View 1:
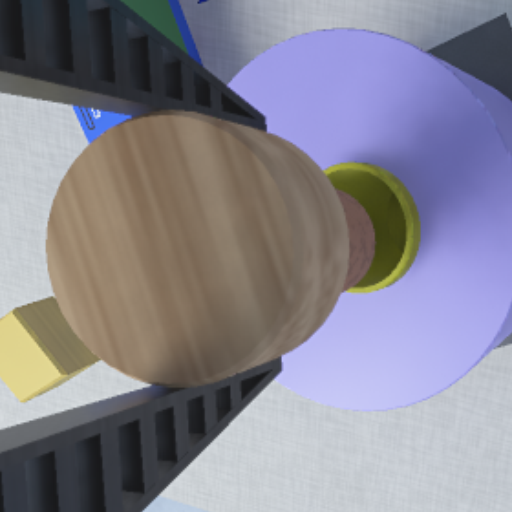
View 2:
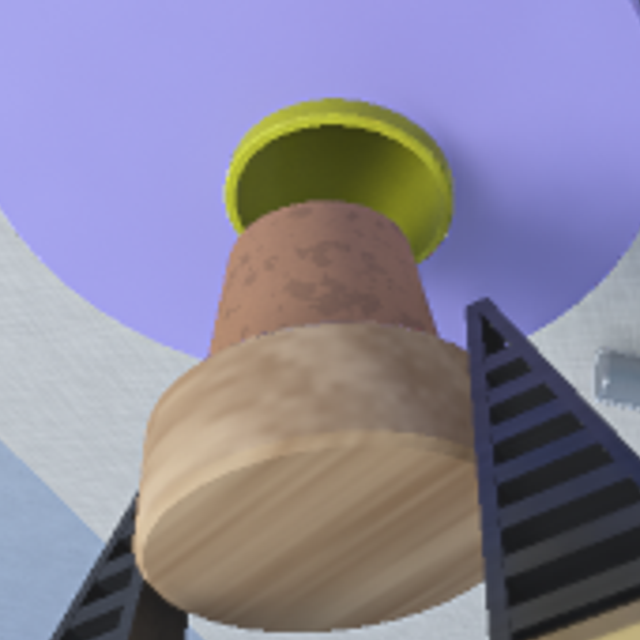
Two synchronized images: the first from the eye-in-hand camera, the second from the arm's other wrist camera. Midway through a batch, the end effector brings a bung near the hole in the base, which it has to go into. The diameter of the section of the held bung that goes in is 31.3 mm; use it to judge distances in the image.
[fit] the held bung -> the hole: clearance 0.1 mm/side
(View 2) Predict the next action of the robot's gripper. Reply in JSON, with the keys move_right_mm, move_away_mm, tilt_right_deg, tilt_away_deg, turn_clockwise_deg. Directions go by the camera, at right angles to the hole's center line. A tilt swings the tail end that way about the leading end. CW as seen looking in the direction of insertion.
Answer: {"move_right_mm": 1.6, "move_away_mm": -1.3, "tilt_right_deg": -8, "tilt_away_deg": -3, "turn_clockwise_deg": 0}
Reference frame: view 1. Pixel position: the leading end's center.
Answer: (323, 241)
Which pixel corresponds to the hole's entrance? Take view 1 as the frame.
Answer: (352, 229)
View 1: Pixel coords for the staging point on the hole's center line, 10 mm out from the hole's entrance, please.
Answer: (325, 232)
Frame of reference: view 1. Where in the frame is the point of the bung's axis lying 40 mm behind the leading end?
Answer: (171, 249)
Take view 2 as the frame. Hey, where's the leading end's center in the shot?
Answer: (320, 265)
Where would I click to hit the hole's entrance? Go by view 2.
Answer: (339, 206)
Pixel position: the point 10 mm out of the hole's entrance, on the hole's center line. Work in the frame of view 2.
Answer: (333, 254)
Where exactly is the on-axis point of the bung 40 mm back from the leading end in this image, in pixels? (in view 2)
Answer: (336, 542)
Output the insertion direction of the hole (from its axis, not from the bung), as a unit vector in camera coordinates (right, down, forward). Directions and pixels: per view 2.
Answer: [0.02, -0.57, 0.82]
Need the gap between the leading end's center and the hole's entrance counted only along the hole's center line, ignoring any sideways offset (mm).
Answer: 11 mm
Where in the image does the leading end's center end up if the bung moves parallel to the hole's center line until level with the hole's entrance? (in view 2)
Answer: (327, 211)
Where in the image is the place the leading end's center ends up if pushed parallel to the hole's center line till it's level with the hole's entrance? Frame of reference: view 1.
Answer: (353, 236)
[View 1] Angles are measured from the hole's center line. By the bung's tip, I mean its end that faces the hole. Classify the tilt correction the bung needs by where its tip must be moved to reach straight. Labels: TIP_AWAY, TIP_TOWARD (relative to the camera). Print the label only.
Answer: TIP_TOWARD
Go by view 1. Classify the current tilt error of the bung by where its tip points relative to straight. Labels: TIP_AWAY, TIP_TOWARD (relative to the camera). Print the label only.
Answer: TIP_AWAY
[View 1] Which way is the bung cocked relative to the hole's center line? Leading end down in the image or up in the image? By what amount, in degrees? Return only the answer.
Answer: down, 4 degrees
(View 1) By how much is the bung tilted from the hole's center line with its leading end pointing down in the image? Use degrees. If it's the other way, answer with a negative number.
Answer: 4
